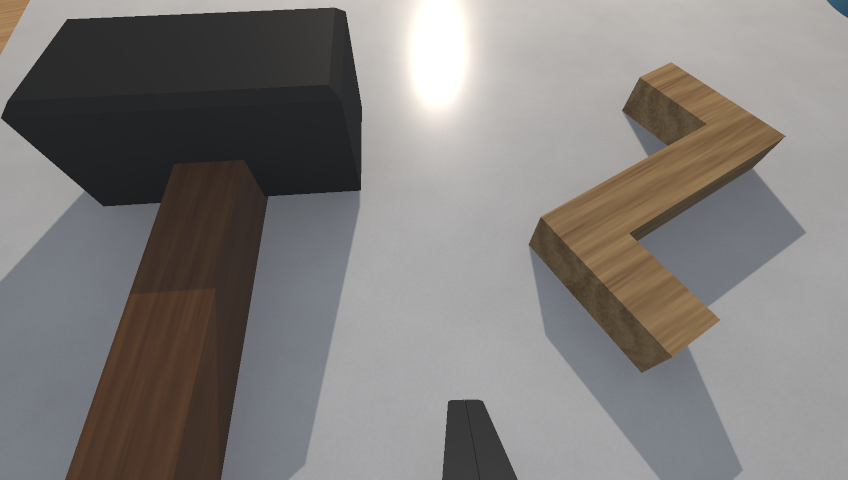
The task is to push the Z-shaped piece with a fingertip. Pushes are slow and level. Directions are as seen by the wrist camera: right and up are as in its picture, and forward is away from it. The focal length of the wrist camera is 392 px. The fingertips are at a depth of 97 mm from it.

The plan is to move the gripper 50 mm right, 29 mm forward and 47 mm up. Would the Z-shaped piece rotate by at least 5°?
No.
